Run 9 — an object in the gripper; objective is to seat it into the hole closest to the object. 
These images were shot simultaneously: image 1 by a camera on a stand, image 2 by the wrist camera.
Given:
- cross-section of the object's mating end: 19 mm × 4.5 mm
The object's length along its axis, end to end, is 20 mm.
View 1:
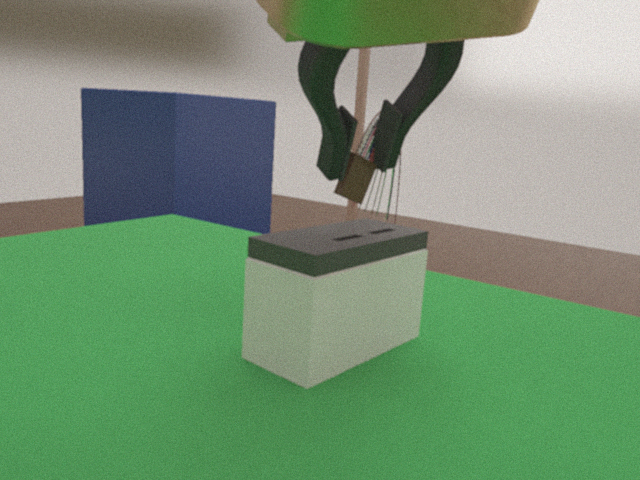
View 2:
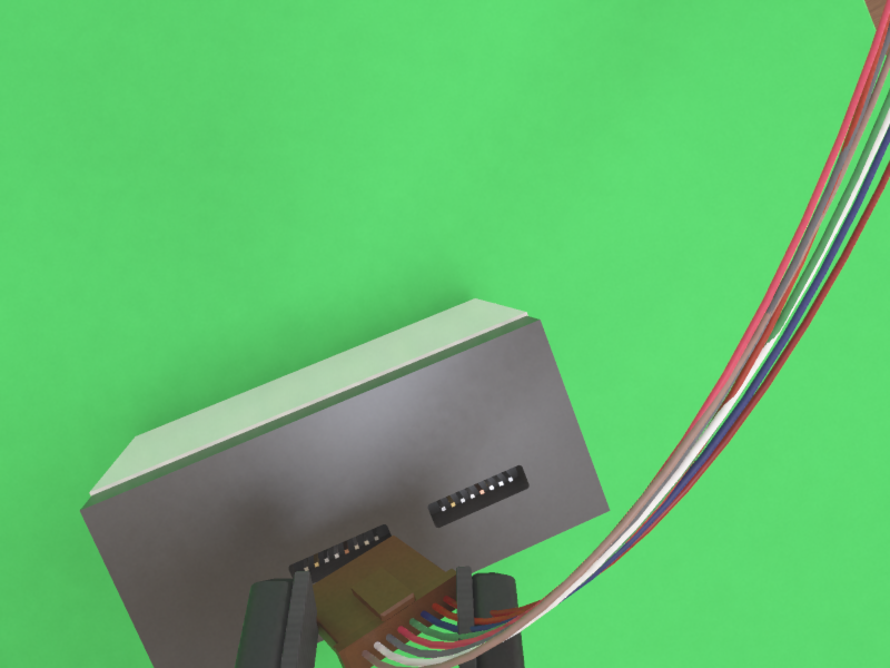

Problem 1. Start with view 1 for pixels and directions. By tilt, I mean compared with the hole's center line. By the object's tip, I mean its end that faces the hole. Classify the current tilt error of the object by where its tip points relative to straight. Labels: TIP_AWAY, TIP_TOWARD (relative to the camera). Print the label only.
TIP_TOWARD
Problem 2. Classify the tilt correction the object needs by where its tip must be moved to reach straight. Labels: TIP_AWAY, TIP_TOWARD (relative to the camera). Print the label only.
TIP_AWAY
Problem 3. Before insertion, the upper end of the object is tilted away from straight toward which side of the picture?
Right
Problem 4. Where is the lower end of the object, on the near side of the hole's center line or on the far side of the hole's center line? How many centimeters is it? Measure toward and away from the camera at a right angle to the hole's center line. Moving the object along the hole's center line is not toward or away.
0.30 cm to the far side
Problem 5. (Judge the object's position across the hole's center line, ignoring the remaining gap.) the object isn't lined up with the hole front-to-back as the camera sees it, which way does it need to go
forward, toward the camera
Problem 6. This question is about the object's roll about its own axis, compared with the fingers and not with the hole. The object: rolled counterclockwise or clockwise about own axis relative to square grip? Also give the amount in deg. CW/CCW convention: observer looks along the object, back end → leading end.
19° counterclockwise
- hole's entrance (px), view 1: (348, 237)
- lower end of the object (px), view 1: (347, 199)
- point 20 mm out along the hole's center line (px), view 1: (351, 195)
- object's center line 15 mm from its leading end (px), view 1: (359, 168)
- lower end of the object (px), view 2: (350, 575)
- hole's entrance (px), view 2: (342, 556)
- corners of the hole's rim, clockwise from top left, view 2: (287, 566), (386, 522), (396, 546), (297, 590)
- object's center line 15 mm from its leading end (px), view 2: (390, 611)
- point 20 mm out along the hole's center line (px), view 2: (349, 600)
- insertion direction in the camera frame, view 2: [-0.17, -0.09, 0.98]
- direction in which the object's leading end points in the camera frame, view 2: [-0.49, -0.11, 0.86]
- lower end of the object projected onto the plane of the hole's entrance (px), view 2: (343, 538)
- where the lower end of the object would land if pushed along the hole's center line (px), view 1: (344, 236)
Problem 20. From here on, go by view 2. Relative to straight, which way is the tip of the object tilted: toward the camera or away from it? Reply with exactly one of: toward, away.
toward
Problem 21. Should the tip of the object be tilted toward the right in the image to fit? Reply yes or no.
yes
